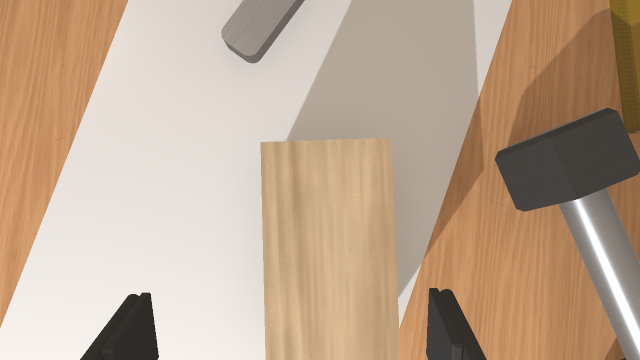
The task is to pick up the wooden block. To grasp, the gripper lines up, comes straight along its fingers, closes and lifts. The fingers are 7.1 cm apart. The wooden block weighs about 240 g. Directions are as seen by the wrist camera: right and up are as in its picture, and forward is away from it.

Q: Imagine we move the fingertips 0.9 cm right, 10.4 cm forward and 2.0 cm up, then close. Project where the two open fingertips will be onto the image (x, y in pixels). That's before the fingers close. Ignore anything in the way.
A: (248, 217) and (399, 215)

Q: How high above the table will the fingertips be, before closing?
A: 5.6 cm

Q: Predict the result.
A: It's held firmly, and lifts cleanly.
